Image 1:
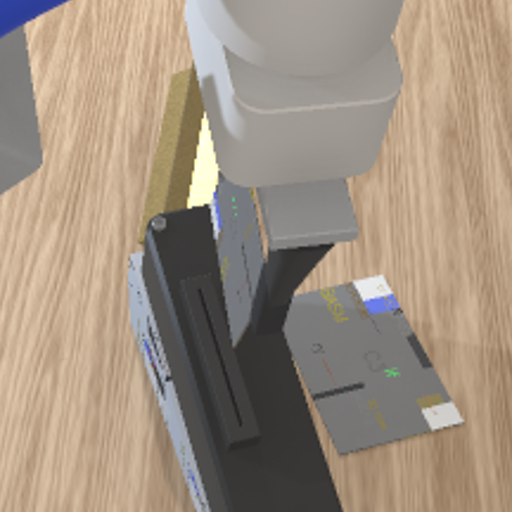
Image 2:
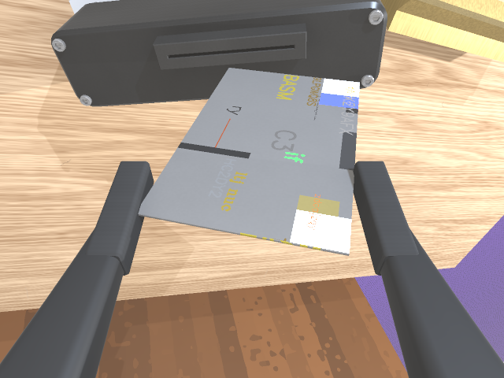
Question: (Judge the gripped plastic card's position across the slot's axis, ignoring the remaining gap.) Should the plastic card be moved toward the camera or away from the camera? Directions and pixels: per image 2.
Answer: toward the camera
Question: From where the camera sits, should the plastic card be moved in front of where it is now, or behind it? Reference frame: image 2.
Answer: in front
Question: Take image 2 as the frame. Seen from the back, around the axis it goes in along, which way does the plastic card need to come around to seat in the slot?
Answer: Counterclockwise
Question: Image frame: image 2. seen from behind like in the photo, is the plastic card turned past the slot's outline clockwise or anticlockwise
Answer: clockwise
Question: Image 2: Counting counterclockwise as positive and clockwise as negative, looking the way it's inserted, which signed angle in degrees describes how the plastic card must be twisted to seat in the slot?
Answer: 6°
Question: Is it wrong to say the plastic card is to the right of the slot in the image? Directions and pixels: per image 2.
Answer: No
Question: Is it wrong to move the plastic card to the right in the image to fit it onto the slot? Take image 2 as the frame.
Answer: Yes
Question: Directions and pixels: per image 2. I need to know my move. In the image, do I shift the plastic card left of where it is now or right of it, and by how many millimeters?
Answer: Left of it, 27 mm
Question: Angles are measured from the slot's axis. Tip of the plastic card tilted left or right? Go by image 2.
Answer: Right
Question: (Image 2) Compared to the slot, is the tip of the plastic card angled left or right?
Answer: Right.
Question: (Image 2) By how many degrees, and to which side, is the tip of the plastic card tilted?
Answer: 11° to the right
